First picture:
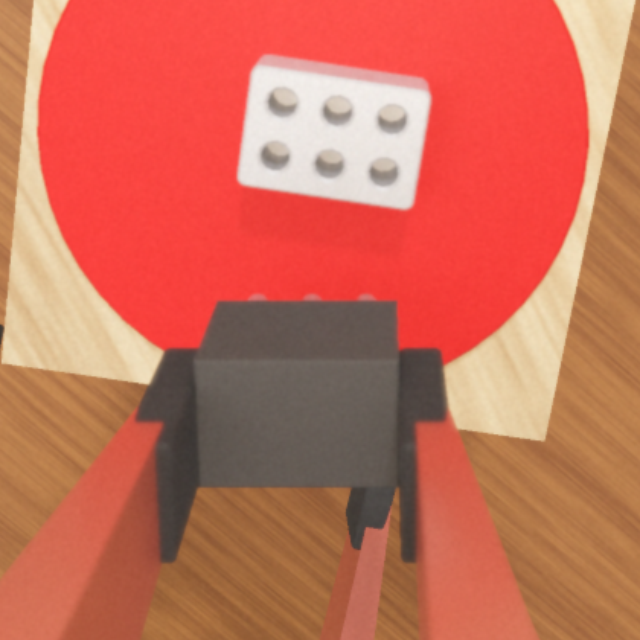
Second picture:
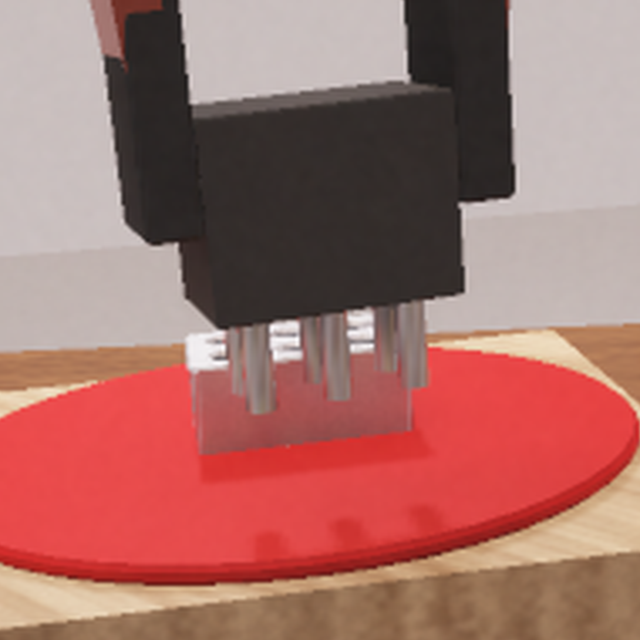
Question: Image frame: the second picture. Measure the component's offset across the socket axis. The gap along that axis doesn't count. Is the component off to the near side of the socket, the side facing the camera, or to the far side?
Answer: near

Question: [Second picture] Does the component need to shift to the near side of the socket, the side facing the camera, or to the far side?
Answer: far

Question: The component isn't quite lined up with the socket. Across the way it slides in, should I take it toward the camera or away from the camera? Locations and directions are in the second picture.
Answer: away

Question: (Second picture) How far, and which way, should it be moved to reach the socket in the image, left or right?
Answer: 3.5 mm left

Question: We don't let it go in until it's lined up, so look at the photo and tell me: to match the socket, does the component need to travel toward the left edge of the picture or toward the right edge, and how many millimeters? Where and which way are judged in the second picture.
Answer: Toward the left edge, 3.5 mm
